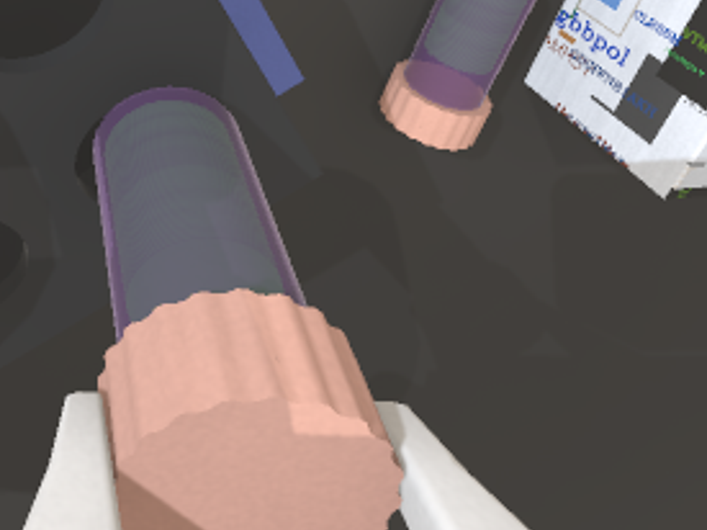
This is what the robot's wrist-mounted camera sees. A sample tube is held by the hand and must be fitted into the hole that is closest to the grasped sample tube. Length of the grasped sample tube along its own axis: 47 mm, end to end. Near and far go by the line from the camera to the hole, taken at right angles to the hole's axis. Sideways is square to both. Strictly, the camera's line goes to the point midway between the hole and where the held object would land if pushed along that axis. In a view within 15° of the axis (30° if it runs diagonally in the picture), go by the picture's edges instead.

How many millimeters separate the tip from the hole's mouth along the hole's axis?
2.2 mm

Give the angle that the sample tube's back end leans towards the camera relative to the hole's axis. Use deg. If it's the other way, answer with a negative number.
10

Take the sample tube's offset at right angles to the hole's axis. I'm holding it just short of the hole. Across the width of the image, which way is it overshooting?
To the right.

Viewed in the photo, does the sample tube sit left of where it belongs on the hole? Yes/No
No

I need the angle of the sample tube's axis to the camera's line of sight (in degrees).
38°

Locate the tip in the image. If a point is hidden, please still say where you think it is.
(165, 143)

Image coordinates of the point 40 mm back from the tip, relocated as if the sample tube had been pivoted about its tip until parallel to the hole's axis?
(327, 434)

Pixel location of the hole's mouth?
(147, 153)

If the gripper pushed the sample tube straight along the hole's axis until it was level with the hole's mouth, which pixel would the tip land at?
(159, 132)

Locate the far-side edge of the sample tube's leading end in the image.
(188, 191)

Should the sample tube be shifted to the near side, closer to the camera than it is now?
No

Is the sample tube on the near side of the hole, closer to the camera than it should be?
Yes
